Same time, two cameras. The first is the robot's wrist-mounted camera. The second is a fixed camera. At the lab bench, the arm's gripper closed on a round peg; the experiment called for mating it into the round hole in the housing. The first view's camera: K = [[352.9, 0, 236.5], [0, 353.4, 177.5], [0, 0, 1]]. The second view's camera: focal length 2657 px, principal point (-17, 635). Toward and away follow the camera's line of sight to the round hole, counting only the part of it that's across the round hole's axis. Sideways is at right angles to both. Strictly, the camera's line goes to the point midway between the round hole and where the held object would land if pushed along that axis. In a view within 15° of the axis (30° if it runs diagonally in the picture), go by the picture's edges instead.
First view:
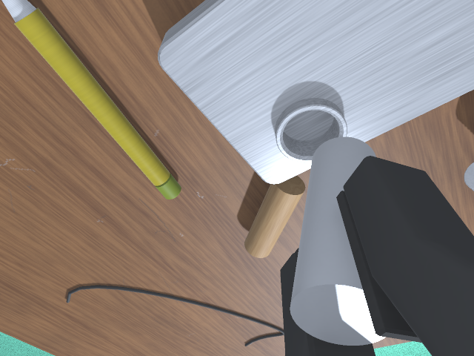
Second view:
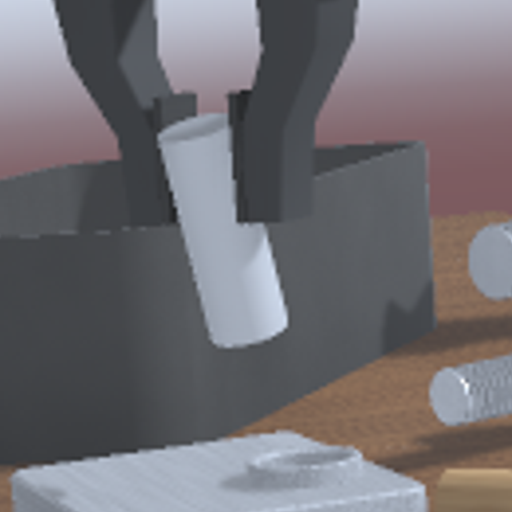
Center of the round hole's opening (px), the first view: (311, 136)
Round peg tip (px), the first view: (343, 164)
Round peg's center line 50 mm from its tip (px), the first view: (340, 308)
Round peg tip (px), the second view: (249, 330)
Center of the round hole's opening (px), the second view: (304, 456)
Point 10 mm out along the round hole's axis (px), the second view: (301, 416)
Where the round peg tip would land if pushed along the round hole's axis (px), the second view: (259, 455)
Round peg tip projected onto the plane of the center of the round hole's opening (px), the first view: (325, 109)
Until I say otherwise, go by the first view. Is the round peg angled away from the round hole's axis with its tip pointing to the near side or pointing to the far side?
Far side
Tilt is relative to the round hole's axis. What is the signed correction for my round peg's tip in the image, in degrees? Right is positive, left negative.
-11°
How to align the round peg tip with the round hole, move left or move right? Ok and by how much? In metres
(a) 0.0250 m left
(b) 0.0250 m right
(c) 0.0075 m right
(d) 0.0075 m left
d
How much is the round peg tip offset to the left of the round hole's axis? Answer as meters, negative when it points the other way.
-0.0075
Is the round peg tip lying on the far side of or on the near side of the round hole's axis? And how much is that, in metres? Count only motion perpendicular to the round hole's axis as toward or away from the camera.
Near side, 0.0099 m
